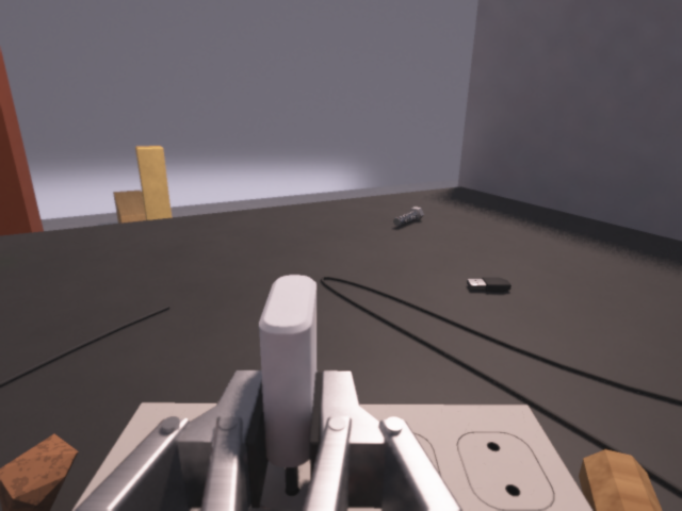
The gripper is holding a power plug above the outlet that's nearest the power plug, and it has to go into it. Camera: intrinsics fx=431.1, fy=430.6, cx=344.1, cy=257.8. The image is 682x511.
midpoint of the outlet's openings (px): [295, 466]
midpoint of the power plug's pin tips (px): [295, 463]
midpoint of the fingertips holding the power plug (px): [294, 400]
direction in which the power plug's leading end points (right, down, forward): [-0.02, 0.94, 0.34]
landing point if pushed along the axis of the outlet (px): [295, 466]
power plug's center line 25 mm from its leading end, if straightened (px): [293, 404]
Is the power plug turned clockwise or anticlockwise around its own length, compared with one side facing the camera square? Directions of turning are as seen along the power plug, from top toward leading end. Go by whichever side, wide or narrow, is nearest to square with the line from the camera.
clockwise
